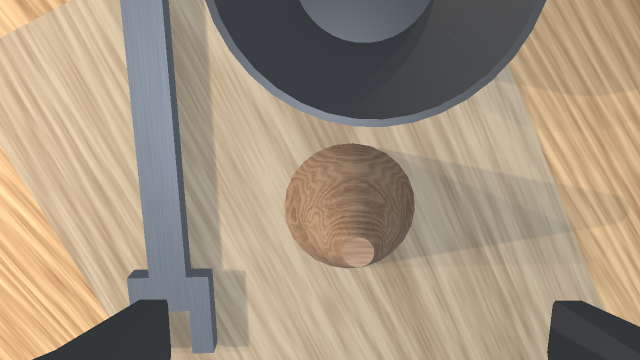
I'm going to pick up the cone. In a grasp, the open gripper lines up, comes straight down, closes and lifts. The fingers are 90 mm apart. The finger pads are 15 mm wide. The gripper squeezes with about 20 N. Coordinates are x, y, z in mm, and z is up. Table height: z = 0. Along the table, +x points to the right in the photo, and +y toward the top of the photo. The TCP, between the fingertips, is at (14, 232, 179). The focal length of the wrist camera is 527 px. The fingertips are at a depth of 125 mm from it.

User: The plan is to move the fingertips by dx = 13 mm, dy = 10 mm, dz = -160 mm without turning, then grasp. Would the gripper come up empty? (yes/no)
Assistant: yes

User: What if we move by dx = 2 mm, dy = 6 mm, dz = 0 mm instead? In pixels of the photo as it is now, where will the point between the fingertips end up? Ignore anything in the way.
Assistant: (367, 305)

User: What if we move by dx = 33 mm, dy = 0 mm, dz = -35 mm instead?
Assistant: (459, 268)

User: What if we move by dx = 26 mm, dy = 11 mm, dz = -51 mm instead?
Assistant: (429, 218)

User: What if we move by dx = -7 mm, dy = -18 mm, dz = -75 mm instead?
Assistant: (325, 271)

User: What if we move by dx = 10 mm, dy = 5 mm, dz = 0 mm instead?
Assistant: (403, 309)

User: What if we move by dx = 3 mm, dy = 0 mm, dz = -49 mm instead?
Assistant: (356, 252)
